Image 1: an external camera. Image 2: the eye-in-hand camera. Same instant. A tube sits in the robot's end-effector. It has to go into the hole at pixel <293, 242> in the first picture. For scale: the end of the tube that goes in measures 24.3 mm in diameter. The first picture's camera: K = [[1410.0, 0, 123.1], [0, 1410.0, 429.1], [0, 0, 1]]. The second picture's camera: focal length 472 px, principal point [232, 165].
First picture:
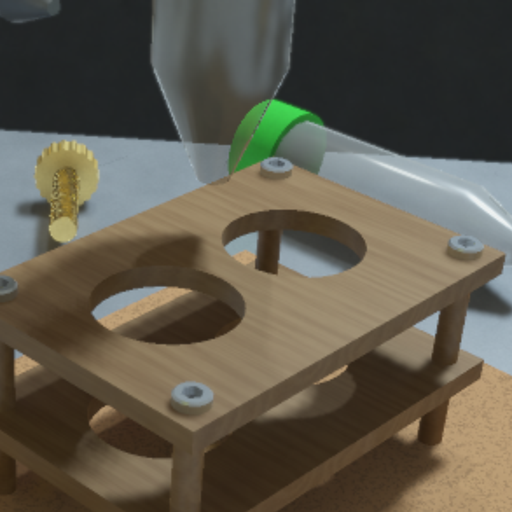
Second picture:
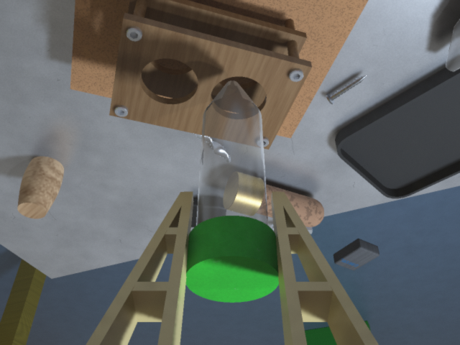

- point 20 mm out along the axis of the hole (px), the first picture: [304, 141]
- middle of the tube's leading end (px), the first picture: [213, 178]
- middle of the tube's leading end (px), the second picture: [232, 86]
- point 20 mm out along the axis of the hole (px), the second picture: [238, 127]
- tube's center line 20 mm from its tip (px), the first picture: [219, 73]
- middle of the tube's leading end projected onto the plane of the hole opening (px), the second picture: [232, 72]
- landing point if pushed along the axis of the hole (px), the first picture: [209, 227]
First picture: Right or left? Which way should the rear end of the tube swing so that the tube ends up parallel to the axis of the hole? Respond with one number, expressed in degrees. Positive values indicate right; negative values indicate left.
0.6
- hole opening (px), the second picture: [238, 98]
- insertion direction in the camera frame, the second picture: [0.01, -0.75, 0.66]
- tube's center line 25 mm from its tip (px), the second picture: [232, 124]
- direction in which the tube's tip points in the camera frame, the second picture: [0.00, -0.74, 0.67]
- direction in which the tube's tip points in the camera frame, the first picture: [-0.02, 0.82, 0.57]
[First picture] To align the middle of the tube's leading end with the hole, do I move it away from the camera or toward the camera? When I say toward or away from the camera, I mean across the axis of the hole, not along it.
toward
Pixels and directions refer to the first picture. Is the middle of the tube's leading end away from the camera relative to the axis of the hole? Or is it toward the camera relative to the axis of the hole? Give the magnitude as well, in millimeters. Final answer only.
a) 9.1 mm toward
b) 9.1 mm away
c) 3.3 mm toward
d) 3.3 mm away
d
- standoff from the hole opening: 10.2 mm
